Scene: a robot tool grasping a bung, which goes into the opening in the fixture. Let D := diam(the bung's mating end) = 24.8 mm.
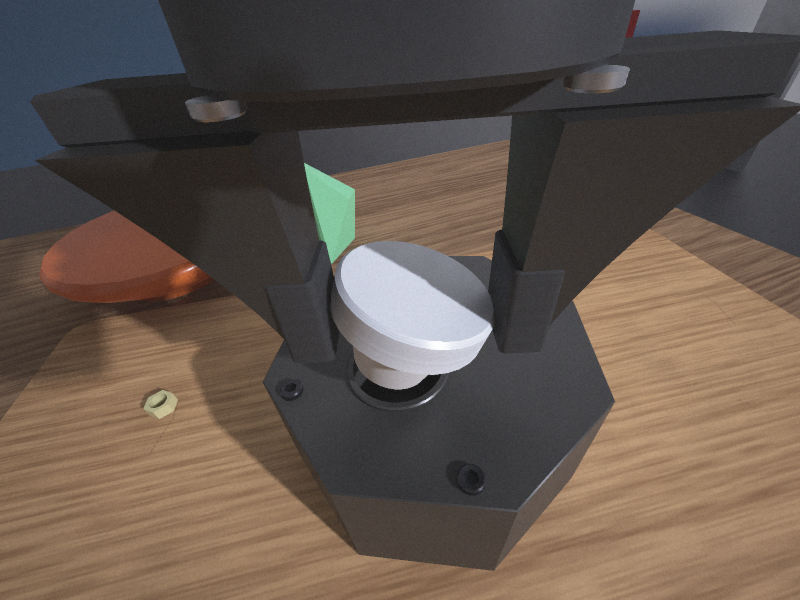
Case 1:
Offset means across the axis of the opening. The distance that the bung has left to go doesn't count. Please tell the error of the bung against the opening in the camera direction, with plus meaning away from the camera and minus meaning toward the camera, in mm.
-6.2 mm
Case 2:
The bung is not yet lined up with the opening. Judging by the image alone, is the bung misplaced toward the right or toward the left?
Toward the left
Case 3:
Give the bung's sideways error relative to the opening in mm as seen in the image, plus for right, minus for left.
-1.4 mm
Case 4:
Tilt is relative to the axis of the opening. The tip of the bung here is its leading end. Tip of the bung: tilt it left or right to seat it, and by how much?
Right by 19°
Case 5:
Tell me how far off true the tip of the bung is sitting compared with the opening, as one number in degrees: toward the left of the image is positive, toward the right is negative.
19°
